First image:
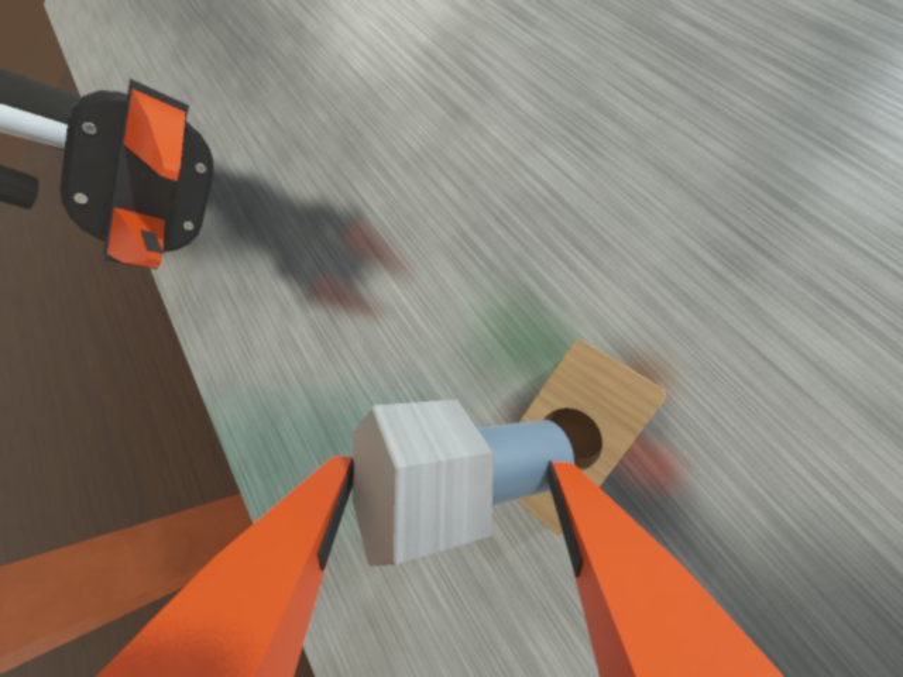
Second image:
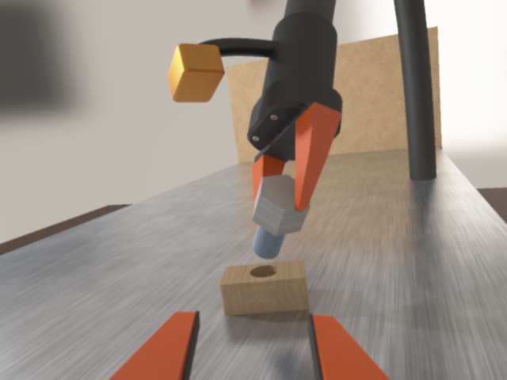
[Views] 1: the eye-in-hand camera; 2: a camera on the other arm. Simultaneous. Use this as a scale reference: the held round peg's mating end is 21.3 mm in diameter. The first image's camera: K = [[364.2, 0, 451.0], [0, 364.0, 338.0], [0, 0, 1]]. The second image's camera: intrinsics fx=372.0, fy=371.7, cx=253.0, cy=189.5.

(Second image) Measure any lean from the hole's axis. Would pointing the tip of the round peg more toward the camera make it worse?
No
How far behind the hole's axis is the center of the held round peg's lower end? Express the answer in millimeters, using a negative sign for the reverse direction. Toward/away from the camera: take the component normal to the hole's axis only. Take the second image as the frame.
-2.4
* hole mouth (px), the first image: [568, 439]
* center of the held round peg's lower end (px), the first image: [547, 454]
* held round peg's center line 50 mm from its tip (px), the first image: [400, 480]
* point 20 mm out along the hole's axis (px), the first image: [559, 449]
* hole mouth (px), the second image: [264, 271]
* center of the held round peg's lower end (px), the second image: [266, 248]
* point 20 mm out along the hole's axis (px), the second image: [261, 246]
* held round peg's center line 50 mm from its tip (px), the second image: [282, 199]
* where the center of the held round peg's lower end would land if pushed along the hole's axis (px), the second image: [269, 271]
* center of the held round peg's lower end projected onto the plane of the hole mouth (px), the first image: [558, 443]
